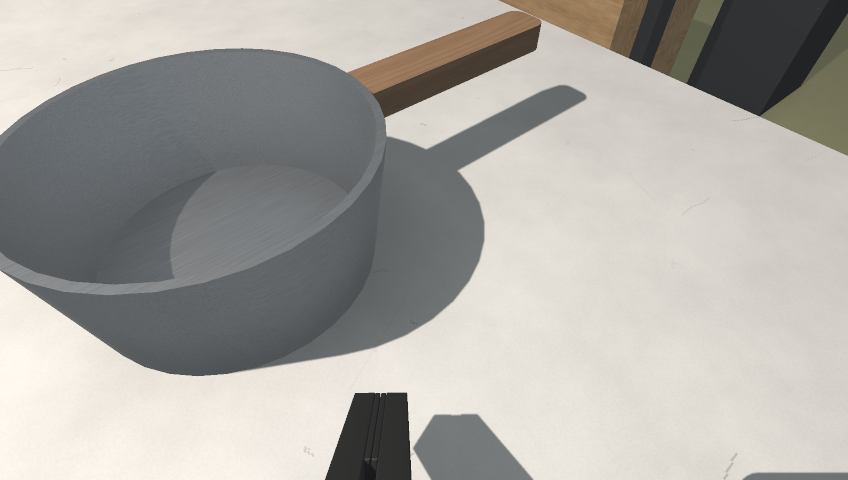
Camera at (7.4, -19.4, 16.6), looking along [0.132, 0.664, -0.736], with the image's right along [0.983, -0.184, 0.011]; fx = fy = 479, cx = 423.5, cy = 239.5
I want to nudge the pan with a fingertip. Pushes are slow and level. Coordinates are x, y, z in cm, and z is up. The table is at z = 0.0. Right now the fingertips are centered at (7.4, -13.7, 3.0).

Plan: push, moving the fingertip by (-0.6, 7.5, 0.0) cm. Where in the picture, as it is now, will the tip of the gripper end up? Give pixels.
(340, 232)

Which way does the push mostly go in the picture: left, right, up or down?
up

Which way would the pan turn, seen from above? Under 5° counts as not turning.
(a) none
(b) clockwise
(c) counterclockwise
c
